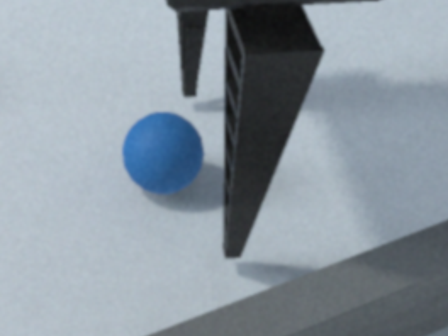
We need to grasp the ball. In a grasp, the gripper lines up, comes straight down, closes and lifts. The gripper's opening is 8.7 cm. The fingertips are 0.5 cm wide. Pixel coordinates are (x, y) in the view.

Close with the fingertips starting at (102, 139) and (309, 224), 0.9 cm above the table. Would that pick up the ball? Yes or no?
Yes
